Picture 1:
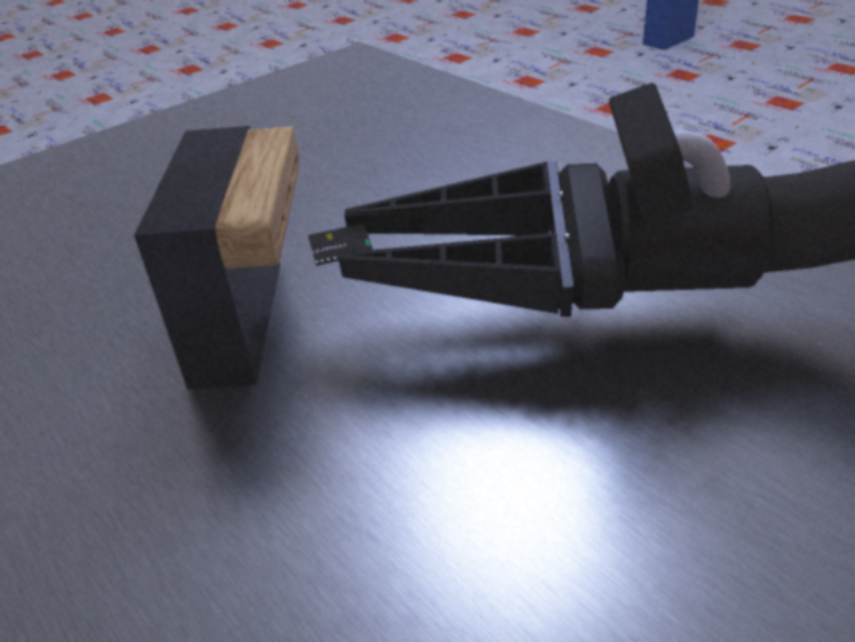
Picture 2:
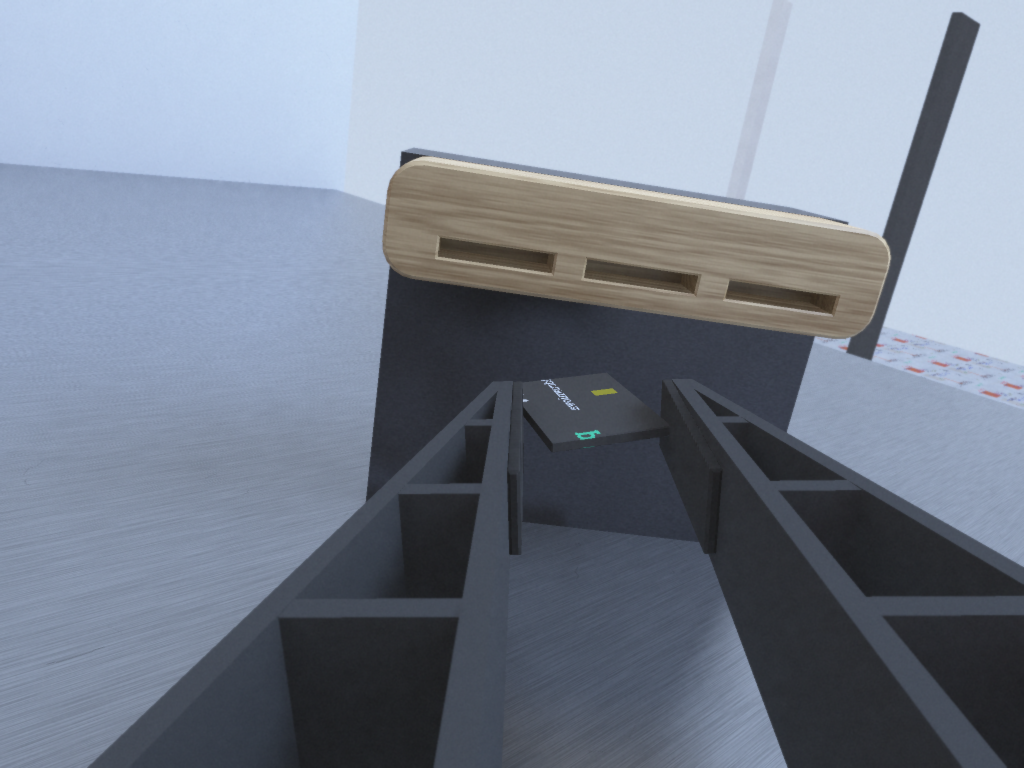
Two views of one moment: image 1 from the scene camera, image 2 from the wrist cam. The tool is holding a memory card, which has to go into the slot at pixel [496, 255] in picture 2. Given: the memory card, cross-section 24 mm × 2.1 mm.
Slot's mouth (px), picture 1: x=281, y=229
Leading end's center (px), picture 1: x=311, y=250
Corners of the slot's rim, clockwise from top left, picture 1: x=283, y=212, x=284, y=219, x=279, y=246, x=277, y=239
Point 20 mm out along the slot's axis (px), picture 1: x=320, y=226
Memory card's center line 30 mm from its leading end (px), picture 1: x=365, y=238
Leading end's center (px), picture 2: x=556, y=382
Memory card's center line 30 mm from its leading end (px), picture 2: x=608, y=435
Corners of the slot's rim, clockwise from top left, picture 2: x=439, y=237, x=555, y=254, x=551, y=273, x=437, y=257
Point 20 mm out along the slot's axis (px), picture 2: x=498, y=272
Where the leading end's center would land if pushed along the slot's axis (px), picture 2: x=552, y=368
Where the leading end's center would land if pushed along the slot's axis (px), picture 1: x=293, y=251
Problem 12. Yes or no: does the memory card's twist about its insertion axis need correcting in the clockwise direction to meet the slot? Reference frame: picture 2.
Yes
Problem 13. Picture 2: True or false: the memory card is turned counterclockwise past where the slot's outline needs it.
True
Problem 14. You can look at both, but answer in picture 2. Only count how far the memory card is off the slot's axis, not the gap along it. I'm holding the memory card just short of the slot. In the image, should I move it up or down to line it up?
up
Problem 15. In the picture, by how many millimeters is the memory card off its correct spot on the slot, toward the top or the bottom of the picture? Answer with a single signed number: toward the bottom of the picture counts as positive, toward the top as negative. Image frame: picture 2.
+27 mm
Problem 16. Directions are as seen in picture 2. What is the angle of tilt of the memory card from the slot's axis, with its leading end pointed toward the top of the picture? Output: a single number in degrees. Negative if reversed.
1
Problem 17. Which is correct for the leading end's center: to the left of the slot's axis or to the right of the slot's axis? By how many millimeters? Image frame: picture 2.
Right, 13 mm
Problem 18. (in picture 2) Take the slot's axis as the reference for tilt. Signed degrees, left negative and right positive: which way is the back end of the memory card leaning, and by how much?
+13°
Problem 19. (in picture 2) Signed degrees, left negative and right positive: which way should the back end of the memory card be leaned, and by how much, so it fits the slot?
-13°
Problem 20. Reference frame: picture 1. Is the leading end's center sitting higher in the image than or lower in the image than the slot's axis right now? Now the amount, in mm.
Lower, 12 mm
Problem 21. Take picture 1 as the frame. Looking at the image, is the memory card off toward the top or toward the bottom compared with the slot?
It's off toward the bottom of the image.
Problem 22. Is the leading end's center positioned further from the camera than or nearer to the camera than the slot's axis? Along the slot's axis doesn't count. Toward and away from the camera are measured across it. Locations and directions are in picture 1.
Further
